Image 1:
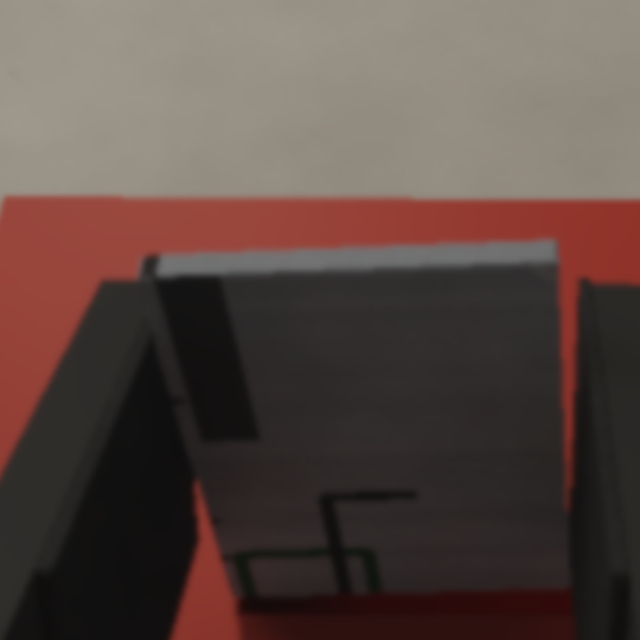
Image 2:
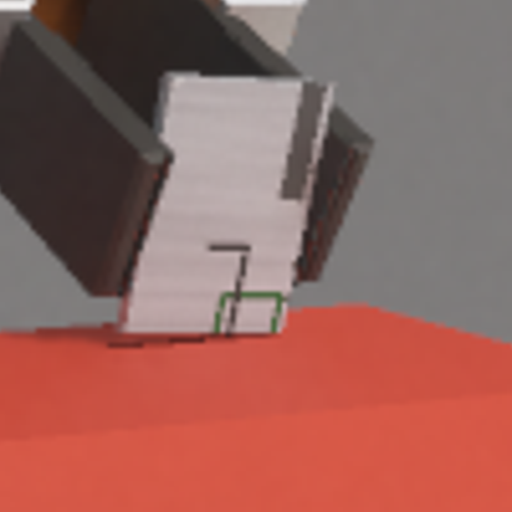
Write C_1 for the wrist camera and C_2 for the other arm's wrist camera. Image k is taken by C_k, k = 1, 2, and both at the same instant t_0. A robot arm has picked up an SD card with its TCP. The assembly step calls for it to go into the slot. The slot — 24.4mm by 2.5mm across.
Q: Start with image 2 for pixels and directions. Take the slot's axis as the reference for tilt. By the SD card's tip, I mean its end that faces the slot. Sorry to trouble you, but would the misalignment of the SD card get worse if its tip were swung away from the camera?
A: Yes
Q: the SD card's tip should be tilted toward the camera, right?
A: yes
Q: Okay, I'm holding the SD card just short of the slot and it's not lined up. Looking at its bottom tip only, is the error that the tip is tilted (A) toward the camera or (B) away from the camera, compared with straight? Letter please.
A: B
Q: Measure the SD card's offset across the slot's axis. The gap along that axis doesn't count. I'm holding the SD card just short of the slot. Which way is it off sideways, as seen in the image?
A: Right.
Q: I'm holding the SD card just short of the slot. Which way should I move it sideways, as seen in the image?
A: Left.
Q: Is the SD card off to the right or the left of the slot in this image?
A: The right
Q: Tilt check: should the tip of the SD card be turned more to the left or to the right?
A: right
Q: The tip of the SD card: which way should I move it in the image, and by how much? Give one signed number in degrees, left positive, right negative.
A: -6.0°
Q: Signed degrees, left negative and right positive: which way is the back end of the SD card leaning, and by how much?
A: +6.0°
